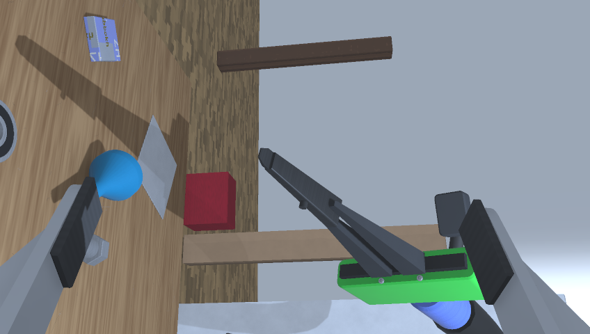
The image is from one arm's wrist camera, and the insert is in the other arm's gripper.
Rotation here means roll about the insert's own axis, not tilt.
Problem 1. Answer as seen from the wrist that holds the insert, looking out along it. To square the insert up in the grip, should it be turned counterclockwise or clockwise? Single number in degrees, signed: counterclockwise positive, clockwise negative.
-7
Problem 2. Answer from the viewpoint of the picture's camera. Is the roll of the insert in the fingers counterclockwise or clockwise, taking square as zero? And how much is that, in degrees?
7 degrees clockwise
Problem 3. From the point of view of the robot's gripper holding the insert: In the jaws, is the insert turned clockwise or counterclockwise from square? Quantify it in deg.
7 degrees counterclockwise
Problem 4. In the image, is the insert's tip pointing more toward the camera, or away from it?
Toward
